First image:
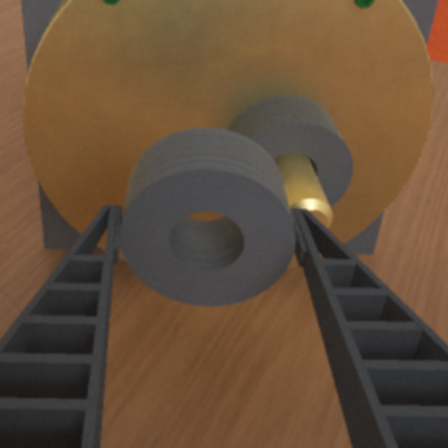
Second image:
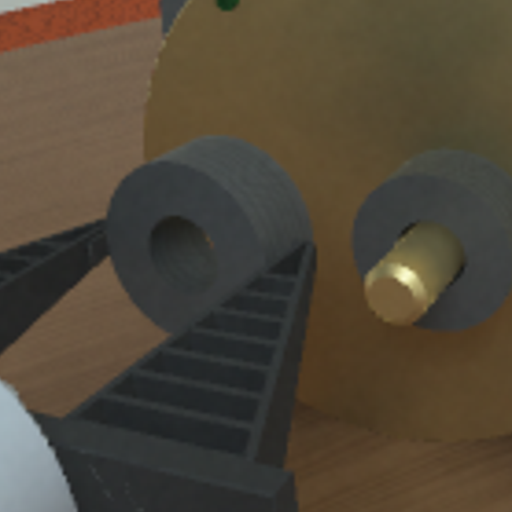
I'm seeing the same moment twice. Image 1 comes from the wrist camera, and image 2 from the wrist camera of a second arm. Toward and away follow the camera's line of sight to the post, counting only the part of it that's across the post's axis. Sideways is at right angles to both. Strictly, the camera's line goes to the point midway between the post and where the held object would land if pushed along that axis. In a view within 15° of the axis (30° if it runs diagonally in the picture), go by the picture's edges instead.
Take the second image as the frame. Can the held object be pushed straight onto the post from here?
Not yet. Swing the held object's back end 3.9° toward the bottom of the picture, pivoting on its leading end. Shift the held object 34.8 mm toward the bottom of the picture and 10.3 mm nearer to the camera. Then guide it straight on.
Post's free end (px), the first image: (308, 223)
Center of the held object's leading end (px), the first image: (205, 194)
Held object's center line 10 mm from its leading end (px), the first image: (205, 219)
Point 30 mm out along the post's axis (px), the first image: (340, 308)
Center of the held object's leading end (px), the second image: (233, 224)
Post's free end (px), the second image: (391, 298)
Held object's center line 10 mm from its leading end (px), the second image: (206, 241)
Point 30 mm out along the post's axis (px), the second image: (331, 365)
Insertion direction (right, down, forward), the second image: [0.35, -0.47, 0.81]
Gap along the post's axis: 9.6 mm
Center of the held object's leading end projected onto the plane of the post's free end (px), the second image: (254, 207)
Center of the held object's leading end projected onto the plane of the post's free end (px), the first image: (202, 172)
